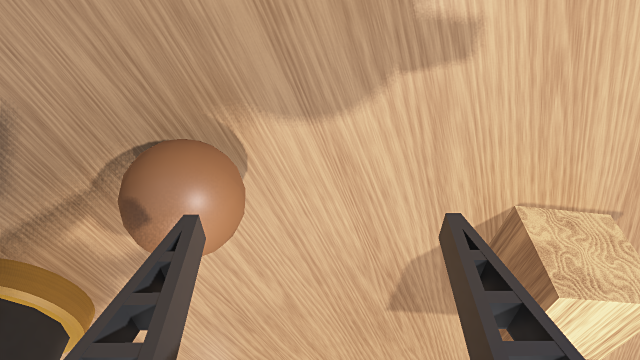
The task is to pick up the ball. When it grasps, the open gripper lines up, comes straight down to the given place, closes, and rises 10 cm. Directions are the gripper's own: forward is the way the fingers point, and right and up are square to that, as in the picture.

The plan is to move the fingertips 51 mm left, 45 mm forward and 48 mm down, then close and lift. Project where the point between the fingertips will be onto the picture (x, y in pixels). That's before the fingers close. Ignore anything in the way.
[199, 220]

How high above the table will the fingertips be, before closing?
29 mm

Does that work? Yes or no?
Yes
